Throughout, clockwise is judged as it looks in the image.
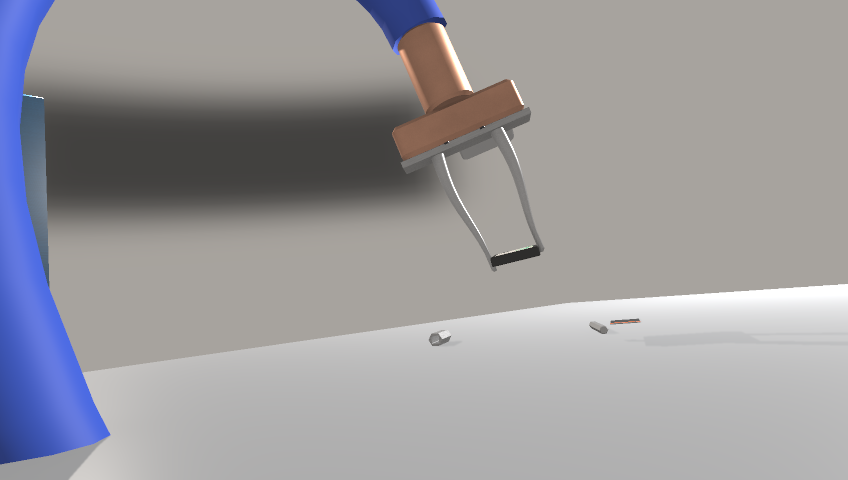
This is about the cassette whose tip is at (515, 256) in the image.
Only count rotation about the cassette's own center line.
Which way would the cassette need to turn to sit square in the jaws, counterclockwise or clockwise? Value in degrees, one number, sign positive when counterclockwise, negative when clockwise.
9
